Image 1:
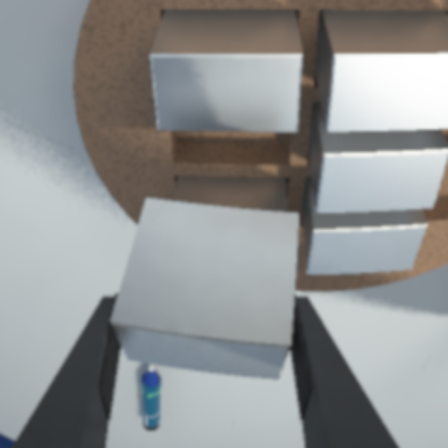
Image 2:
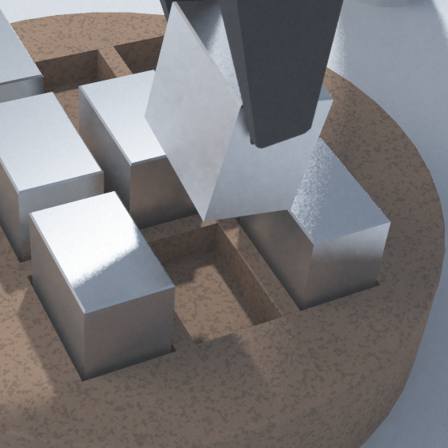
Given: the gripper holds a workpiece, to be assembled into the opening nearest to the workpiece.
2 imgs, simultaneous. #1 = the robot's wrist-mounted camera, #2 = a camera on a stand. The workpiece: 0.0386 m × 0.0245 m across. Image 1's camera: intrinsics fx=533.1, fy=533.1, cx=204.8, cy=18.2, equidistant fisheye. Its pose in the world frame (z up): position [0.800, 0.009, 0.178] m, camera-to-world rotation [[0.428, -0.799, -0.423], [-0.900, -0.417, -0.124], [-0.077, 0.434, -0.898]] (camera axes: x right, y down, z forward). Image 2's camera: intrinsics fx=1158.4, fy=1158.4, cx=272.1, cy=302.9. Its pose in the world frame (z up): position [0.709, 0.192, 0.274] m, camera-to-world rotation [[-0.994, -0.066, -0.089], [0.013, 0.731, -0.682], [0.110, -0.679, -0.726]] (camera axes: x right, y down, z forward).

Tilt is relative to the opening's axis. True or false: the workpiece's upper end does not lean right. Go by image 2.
false
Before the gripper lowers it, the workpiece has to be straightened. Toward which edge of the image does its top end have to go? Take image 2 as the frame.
Left
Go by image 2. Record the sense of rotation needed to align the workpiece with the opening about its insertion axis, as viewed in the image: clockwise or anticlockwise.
anticlockwise
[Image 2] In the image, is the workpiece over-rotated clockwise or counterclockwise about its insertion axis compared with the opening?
clockwise
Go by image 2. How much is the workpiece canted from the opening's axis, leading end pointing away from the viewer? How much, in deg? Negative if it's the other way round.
0
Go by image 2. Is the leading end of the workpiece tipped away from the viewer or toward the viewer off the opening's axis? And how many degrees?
0°
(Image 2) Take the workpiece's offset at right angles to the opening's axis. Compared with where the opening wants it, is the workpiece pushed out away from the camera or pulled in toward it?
Pulled in
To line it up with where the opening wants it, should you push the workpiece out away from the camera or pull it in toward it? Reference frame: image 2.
Push out
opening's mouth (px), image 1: [231, 134]
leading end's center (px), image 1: [221, 231]
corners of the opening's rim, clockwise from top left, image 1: [167, 101], [294, 102], [290, 165], [173, 163]
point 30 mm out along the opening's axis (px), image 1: [227, 198]
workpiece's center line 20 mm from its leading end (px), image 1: [210, 296]
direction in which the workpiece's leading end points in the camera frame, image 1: [0.15, -0.55, 0.82]
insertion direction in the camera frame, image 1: [0.08, -0.43, 0.90]
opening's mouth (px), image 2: [207, 280]
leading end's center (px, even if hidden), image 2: [215, 163]
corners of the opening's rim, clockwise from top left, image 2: [134, 246], [217, 222], [282, 316], [195, 344]
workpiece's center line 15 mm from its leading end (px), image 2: [230, 118]
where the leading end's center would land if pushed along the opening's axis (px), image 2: [204, 283]
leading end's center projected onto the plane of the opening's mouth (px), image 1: [228, 131]
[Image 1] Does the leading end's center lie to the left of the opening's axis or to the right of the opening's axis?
left
